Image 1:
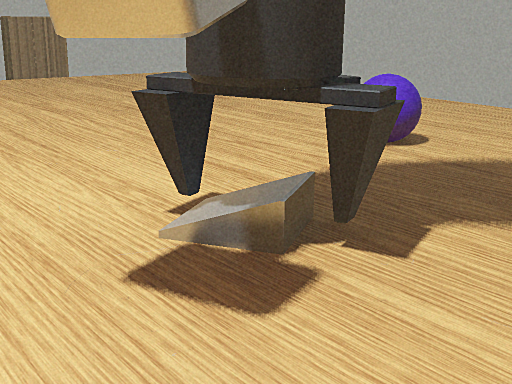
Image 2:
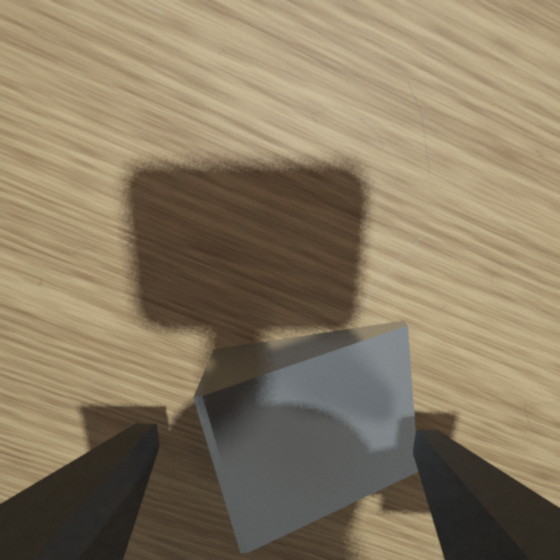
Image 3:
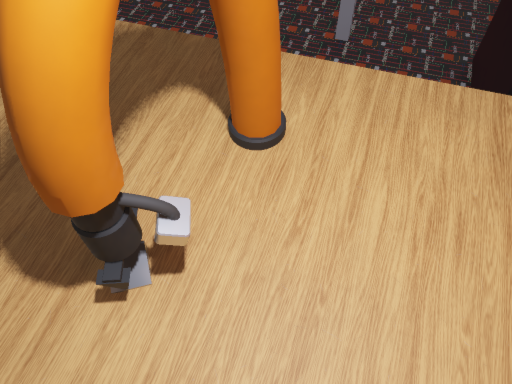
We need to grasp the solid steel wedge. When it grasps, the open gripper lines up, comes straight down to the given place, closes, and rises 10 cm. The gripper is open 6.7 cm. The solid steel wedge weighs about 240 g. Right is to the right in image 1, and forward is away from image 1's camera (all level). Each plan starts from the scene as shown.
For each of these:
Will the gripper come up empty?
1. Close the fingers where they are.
Yes.
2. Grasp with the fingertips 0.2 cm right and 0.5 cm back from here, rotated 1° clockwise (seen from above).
Yes.
